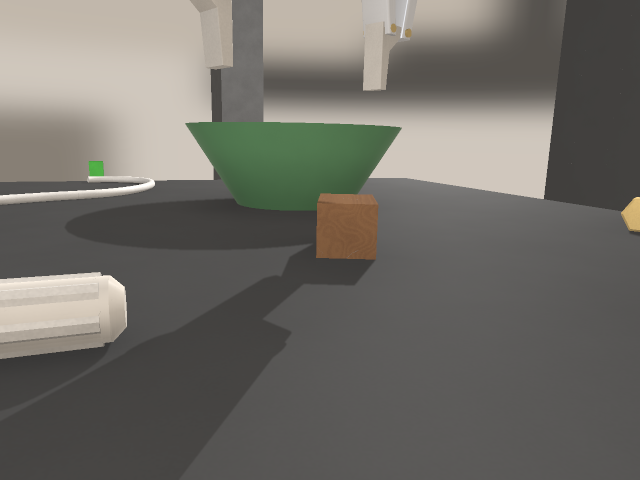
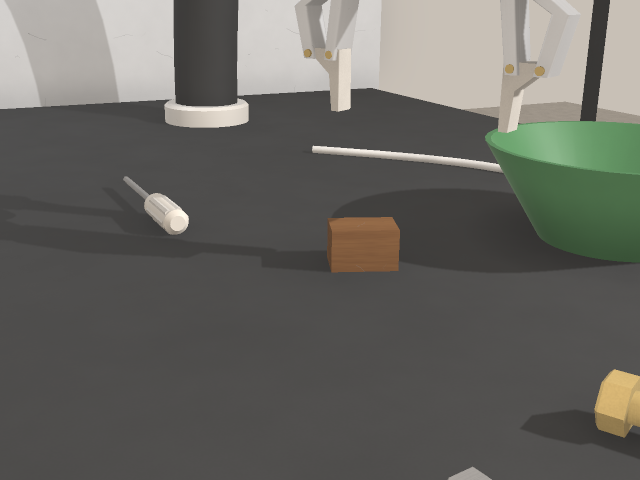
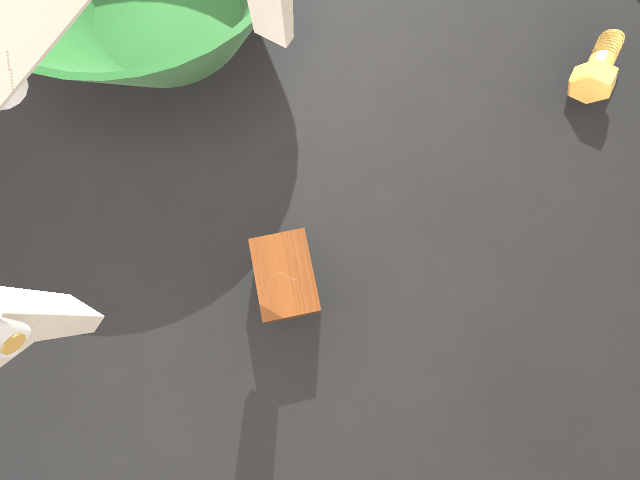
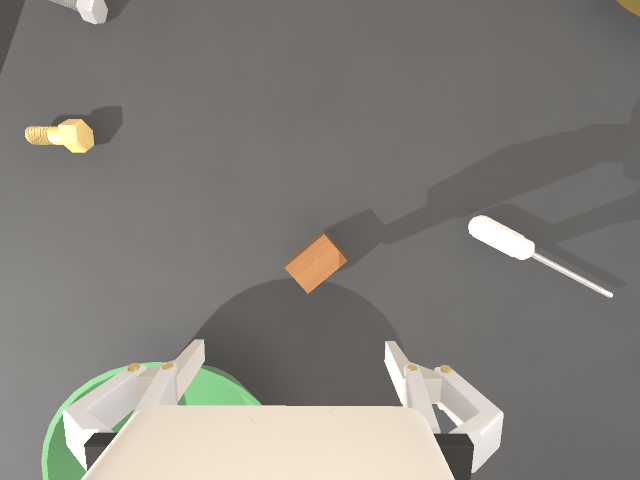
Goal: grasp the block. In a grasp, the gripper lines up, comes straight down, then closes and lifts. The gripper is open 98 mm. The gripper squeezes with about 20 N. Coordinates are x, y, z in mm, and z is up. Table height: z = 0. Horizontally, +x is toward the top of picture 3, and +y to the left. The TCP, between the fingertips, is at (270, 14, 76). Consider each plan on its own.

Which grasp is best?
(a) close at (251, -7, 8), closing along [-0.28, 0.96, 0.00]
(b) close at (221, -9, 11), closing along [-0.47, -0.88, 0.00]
(a)
